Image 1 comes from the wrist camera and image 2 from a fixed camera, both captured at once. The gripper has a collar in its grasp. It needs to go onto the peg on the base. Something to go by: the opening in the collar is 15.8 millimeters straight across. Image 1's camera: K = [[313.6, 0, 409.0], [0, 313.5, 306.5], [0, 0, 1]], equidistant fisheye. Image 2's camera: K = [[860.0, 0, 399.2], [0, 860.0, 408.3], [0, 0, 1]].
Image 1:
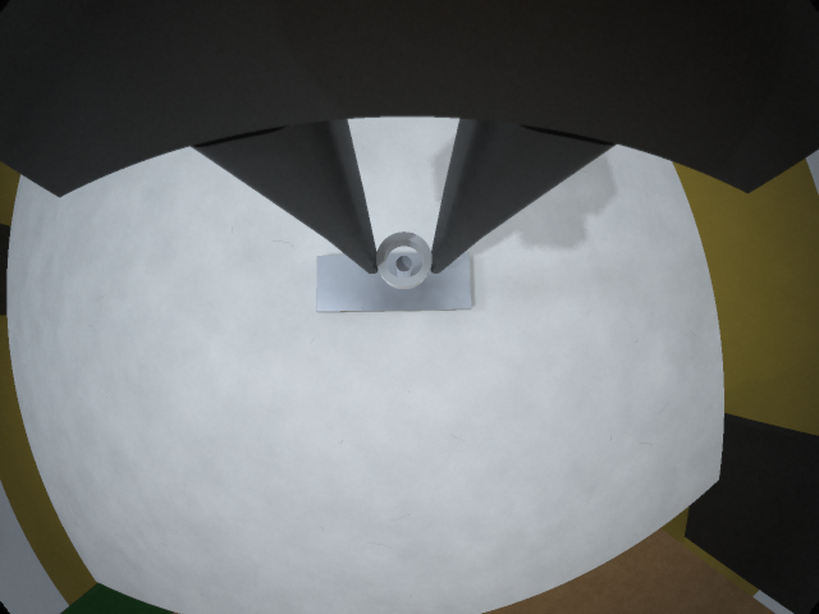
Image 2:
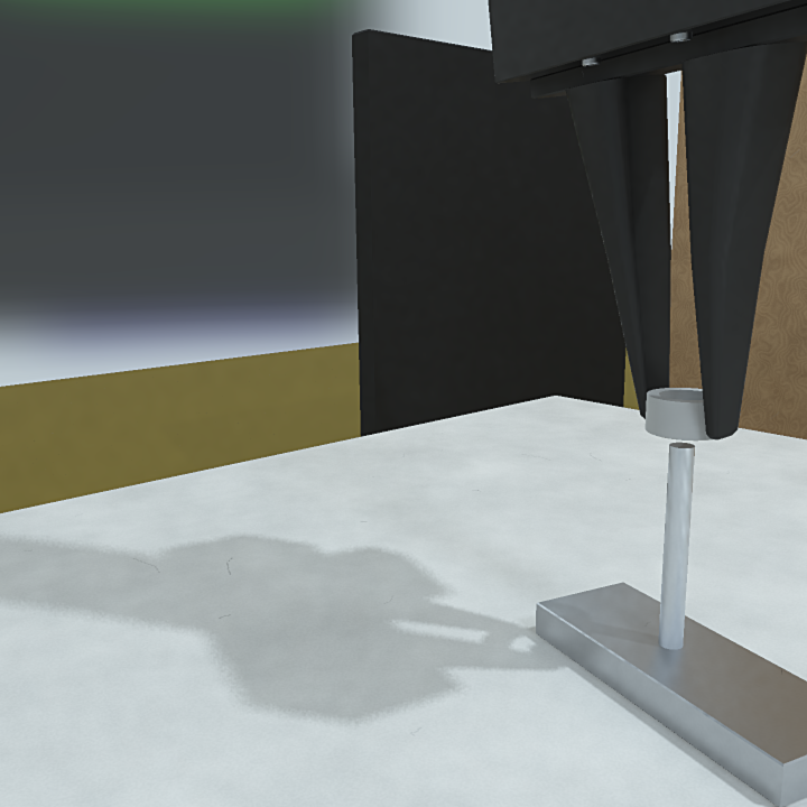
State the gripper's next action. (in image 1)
It's lined up and straight, so slide it straight on.
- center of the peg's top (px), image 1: (404,263)
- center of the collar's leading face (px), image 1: (404,263)
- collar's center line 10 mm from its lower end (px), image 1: (404,259)
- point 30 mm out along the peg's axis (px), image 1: (403,247)
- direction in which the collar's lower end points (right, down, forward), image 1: [-0.02, 0.05, 1.00]
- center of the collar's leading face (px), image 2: (685,431)
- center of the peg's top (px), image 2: (682,445)
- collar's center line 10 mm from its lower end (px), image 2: (687,398)
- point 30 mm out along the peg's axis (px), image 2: (688,343)
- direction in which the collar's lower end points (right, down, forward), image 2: [0.01, 0.98, 0.21]
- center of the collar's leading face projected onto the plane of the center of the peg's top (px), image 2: (684,445)
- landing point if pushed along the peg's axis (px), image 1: (404,265)
